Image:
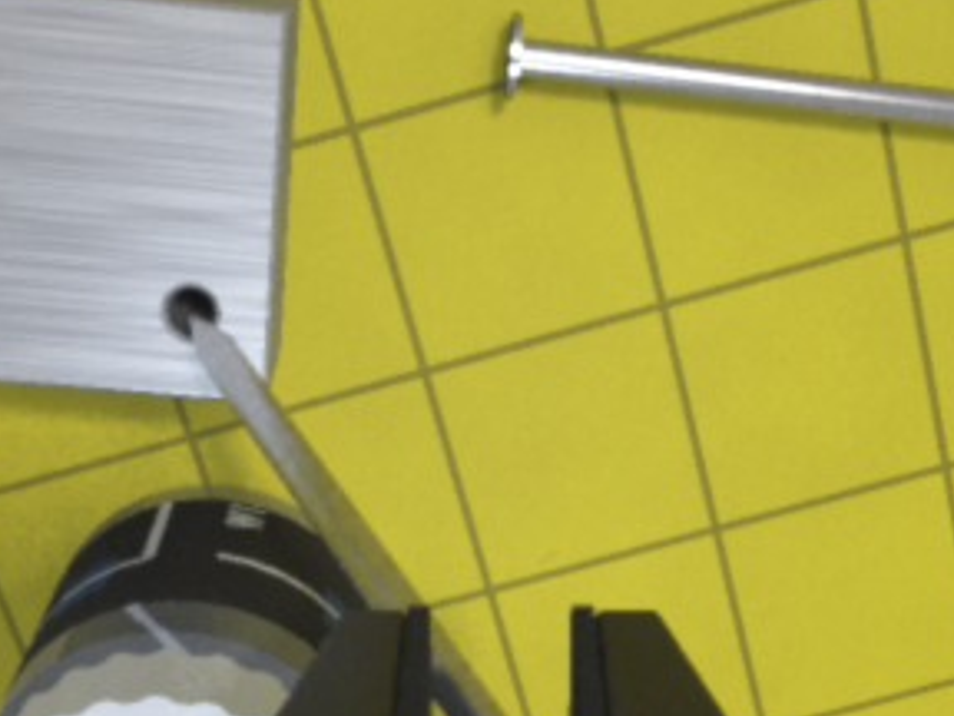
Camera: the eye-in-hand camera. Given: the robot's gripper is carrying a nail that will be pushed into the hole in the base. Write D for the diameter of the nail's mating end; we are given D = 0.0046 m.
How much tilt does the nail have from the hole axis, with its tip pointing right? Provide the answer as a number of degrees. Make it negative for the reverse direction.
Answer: -26.3
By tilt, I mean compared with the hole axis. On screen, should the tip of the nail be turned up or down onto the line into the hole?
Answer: down
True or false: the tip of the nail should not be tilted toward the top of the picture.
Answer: True
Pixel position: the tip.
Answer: (191, 316)
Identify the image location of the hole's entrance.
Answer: (190, 313)
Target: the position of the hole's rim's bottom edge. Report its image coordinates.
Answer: (192, 337)
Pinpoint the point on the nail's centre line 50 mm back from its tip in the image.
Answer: (391, 597)
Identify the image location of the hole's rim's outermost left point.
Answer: (165, 313)
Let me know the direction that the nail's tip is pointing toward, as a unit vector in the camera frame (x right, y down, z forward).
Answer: [-0.48, -0.64, 0.59]
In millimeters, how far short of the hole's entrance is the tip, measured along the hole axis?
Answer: Can't tell exactly when looking along the axis: about 0 to 16 mm. A side view would settle it.
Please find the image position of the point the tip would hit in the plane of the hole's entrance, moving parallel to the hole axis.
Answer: (193, 313)
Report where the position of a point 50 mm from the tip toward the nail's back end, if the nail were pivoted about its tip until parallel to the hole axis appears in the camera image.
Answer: (130, 451)
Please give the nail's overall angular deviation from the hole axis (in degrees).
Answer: 34.5°
